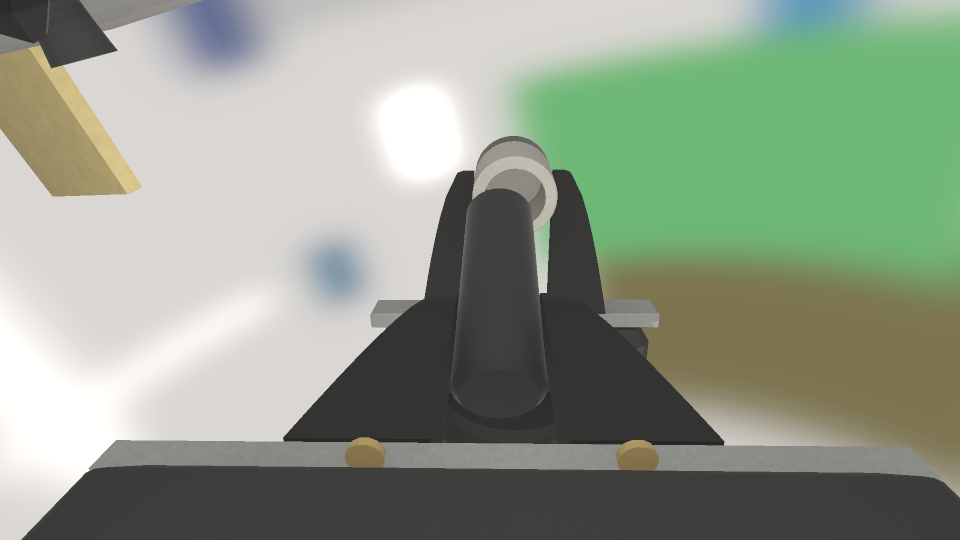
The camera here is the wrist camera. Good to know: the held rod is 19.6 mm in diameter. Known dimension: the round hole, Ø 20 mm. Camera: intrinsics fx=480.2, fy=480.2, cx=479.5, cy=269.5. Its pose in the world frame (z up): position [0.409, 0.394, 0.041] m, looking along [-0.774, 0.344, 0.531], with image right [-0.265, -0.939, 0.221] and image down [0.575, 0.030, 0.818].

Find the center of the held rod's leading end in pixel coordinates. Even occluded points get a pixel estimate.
(499, 213)
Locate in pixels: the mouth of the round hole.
(514, 198)
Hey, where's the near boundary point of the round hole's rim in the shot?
(513, 168)
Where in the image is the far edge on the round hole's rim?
(515, 227)
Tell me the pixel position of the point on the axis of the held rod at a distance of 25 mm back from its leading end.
(499, 267)
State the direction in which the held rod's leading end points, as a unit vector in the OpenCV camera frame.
[0.03, -0.66, 0.75]
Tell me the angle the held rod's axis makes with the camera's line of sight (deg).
34 degrees
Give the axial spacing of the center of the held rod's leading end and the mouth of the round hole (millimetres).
12 mm
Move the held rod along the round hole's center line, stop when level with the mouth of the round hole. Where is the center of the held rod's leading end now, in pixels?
(499, 199)
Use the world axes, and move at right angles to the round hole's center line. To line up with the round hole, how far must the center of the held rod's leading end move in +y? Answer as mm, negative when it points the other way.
-5
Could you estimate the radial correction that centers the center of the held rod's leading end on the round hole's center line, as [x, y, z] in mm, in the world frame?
[-1.2, -4.8, 0.7]
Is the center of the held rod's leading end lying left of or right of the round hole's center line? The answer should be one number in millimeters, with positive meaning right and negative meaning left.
-5
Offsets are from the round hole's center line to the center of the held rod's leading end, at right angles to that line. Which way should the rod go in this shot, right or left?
It should go right.
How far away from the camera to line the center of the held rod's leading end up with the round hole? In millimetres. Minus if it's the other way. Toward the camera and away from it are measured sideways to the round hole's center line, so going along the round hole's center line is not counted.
0
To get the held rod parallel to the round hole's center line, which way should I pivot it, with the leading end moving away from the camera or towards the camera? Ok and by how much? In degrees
Away, 12 degrees
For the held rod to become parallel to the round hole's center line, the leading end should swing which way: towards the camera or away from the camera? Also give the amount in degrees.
Away, 12 degrees
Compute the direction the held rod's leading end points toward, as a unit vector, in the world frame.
[-0.97, 0.21, -0.13]
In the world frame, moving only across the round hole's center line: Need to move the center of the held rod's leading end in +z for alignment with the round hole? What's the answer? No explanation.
Yes
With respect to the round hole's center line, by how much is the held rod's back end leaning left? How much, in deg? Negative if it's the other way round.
1
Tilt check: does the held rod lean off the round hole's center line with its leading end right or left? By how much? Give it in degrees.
Right, 1 degree
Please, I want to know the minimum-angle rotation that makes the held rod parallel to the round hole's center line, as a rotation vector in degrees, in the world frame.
[3, 12, -3]
